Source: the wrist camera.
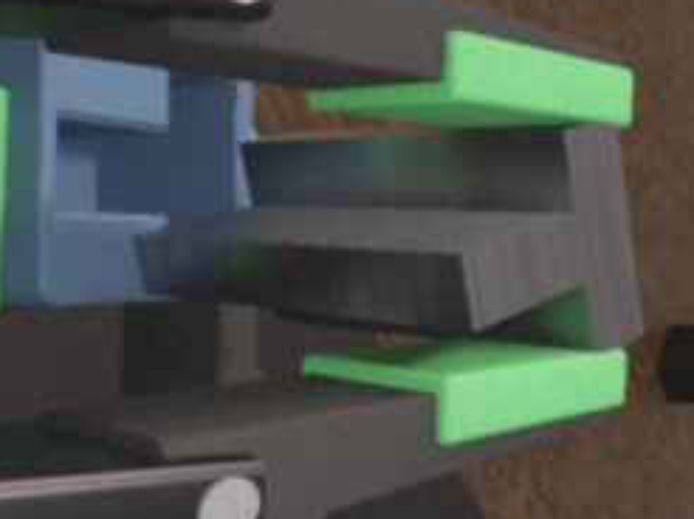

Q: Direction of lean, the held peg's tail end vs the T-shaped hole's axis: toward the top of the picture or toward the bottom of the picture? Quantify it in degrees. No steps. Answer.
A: 1° down

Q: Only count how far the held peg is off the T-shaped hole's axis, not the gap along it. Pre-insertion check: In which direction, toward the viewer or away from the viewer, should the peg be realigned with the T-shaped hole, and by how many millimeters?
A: Toward the viewer, 4.2 mm

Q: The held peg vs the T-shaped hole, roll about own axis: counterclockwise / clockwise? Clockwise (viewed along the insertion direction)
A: Counterclockwise

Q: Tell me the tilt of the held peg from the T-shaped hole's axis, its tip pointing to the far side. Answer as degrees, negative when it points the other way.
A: +16

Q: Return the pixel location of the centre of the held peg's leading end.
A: [231, 239]

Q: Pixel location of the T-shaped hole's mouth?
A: [161, 173]

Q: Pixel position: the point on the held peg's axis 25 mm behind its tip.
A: [349, 246]

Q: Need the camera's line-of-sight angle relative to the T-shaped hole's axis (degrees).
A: 45

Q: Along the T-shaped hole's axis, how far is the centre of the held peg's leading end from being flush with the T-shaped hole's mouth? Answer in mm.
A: 7.4 mm

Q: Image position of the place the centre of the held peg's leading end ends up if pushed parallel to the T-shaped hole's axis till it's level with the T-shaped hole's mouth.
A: [188, 240]

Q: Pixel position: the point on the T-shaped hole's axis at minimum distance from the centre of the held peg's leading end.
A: [205, 171]
